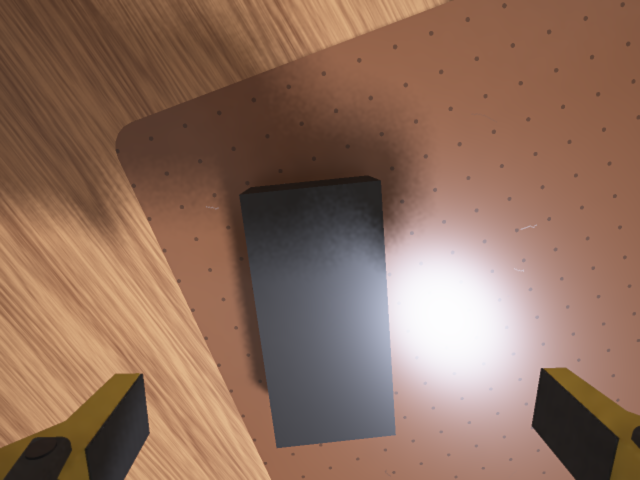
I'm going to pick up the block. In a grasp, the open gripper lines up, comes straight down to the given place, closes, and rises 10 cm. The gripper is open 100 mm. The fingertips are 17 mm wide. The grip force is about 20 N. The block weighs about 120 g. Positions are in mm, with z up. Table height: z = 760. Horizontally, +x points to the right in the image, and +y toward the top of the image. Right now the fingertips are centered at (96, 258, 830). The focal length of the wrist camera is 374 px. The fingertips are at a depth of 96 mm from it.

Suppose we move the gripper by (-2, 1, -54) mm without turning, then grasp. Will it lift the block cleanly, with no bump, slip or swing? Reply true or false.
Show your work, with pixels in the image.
Open fingertips: (199, 310) and (451, 308)
Their height above the table: 16 mm
Way in: clear.
The fingers overlap it by 11 mm from their tips.
Width at the pads: 49 mm
Once gripped, the pads press on it about 5° from head-on.
Weight: about 120 g
Center of mass: (322, 310), 1 mm horizontally from the middle of where it's gripped
The pads can hold that.
Answer: true

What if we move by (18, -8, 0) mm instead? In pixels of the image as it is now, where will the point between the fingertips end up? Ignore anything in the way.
(414, 423)

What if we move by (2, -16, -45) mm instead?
(337, 359)
